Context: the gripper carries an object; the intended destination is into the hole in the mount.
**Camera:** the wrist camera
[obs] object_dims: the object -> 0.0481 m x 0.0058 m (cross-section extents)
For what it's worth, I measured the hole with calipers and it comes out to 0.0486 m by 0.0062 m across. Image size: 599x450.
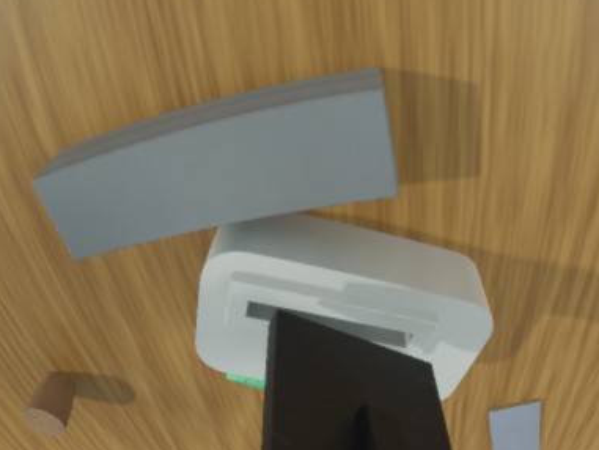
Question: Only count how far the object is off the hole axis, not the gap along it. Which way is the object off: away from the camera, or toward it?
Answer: toward

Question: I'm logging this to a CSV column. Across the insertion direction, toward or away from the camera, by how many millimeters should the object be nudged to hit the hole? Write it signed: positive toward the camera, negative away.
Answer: -1

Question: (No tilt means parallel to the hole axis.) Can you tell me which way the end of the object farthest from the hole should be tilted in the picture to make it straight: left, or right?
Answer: Left

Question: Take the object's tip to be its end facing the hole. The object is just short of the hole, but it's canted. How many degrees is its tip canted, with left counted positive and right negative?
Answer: +3.6°

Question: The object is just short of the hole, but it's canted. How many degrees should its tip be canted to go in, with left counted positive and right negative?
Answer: -3.6°

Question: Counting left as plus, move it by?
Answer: 7 mm

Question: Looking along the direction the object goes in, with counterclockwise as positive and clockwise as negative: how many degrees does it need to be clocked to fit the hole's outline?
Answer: 13.1°
